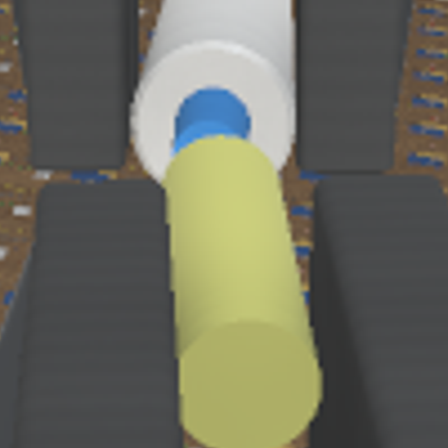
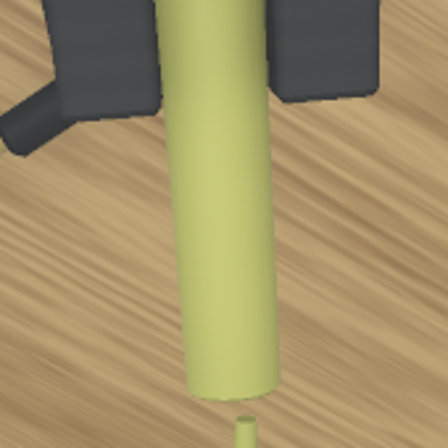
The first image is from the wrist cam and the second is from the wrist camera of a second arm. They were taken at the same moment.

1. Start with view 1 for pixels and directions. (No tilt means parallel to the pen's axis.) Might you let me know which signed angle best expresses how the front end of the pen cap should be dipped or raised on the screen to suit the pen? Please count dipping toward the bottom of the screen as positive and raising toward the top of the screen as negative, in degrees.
+5°
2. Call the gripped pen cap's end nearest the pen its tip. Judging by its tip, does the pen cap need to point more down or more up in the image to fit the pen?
down
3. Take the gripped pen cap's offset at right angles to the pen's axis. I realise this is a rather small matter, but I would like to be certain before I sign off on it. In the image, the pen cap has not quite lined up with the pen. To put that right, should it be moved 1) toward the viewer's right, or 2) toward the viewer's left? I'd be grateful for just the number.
2
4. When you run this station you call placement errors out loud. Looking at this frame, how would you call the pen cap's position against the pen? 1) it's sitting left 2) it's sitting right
2
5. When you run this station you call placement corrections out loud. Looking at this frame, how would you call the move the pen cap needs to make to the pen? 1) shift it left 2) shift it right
1
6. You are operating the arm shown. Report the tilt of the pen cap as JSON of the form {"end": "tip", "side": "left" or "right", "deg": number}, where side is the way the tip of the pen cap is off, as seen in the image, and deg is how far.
{"end": "tip", "side": "left", "deg": 4}
